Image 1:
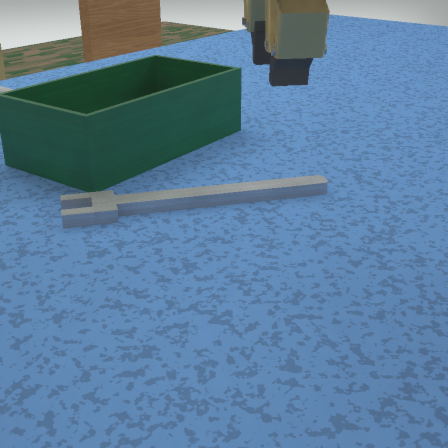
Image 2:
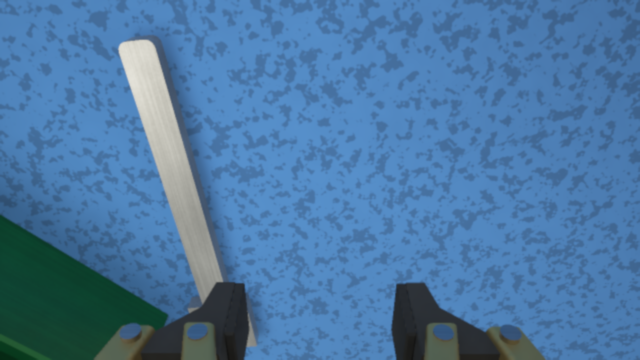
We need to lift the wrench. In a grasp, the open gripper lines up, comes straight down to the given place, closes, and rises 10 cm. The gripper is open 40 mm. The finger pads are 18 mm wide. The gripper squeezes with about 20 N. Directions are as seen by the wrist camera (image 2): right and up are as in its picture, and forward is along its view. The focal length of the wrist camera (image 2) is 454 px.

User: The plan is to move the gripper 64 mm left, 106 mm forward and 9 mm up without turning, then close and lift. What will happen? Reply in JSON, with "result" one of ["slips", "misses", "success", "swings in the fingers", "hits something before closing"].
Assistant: {"result": "success"}
